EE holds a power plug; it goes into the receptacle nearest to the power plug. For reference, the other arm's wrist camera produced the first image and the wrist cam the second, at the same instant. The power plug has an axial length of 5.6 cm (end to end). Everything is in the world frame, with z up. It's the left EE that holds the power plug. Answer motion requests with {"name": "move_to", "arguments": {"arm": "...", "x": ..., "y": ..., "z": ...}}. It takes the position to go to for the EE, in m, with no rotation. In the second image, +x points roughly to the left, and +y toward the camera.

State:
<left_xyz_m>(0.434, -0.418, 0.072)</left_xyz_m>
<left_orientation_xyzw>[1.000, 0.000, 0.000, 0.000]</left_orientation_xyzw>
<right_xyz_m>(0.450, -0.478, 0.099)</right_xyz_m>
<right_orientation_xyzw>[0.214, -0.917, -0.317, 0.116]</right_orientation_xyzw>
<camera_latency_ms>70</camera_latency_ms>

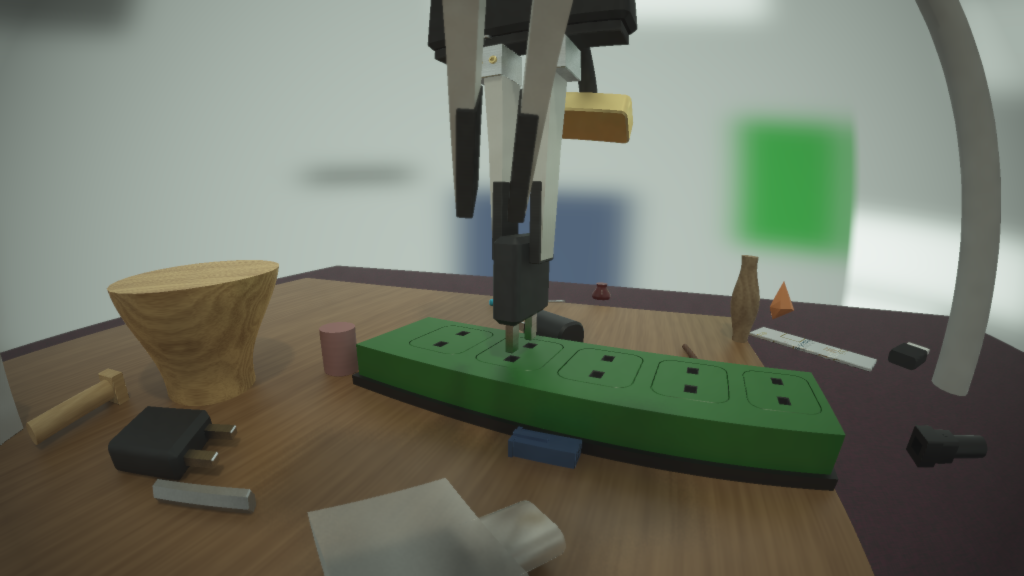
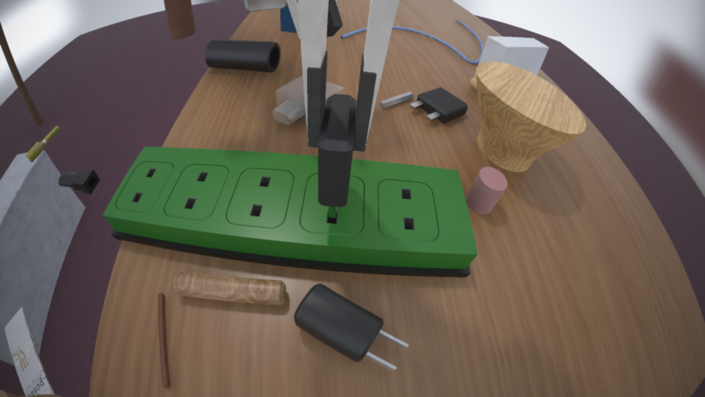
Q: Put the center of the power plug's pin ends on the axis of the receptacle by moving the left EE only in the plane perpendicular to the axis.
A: {"name": "move_to", "arguments": {"arm": "left", "x": 0.434, "y": -0.418, "z": 0.072}}

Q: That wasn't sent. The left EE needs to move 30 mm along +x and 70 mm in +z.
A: {"name": "move_to", "arguments": {"arm": "left", "x": 0.464, "y": -0.418, "z": 0.142}}
